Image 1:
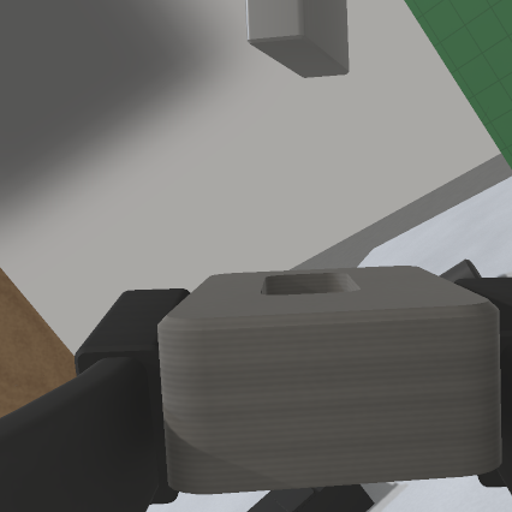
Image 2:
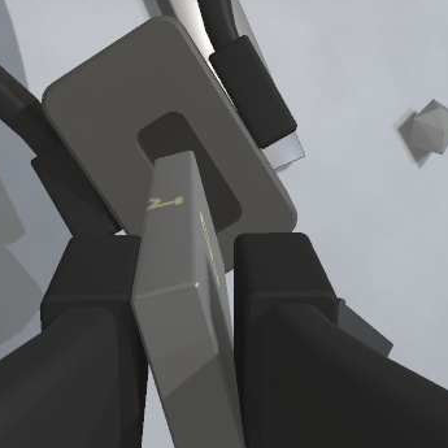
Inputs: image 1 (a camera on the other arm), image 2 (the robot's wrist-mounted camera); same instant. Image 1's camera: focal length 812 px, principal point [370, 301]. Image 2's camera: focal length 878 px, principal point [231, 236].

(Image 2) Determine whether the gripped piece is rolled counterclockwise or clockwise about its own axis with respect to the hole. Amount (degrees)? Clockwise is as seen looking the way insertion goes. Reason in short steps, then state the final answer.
Across its tip, its midline runs from [170, 219] to [209, 209]
Matched to the hole, that would run from [173, 225] to [206, 204]
So it's rolled about 18° clockwise
So: Clockwise, 18°

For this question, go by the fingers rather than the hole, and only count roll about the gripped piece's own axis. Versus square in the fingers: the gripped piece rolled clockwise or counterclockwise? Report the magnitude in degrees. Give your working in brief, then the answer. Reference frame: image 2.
Across its tip, its midline runs from [170, 219] to [209, 209]
Square in the fingers, that would run from [169, 214] to [209, 214]
So it's rolled about 14° counterclockwise
So: Counterclockwise, 14°

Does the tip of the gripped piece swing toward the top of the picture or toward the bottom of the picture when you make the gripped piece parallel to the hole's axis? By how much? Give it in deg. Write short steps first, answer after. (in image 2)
Tip at [189, 214]
50 mm back along its center line: [191, 313]
If it were straight, that would be at [184, 299]
The difference has a component of 14.2 px toward the bottom of the picture
At about 7.39 px/mm, that's 14.2 / 7.39 = 1.9 mm
Its tail end leans asin(1.9 / 50) = 2° that way, so its tip points toward the top of the picture
So: Down, 2°

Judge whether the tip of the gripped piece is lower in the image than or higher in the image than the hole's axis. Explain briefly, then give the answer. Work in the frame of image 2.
Tip at [189, 214], hole at [189, 176]
Gap along the axis ≈ 29.3 mm
Pushed straight in, it lands at [191, 185]
Its miss has a component of 8.9 px toward the bottom of the picture
Scale that way ≈ 4.57 px/mm
Offset = 8.9 / 4.57 = 1.9 mm
So: Lower

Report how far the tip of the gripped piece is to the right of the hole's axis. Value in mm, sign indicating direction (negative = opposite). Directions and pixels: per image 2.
0.5

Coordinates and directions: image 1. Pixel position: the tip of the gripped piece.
[302, 60]

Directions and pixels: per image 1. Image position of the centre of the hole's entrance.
[308, 282]

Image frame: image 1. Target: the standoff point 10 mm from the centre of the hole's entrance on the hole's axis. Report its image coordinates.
[305, 207]

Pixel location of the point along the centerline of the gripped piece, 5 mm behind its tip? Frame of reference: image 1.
[301, 21]

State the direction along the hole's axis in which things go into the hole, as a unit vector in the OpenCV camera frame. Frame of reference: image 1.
[0.04, 0.99, 0.12]

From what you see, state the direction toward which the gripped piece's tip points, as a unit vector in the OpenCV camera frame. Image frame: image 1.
[0.03, 1.00, 0.08]

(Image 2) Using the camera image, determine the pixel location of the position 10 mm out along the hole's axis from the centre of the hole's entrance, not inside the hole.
[188, 184]

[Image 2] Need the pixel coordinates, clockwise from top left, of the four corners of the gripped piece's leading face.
[153, 159], [192, 149], [224, 267], [186, 277]

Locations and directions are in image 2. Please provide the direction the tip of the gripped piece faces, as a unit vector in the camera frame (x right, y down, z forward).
[-0.05, -0.28, 0.96]

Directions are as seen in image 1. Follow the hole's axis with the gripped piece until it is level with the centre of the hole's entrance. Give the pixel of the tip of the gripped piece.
[312, 281]

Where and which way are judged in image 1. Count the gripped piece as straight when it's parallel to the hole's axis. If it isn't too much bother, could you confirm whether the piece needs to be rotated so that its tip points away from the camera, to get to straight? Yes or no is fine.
Yes

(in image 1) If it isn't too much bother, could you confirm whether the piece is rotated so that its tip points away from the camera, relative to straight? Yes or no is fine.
No
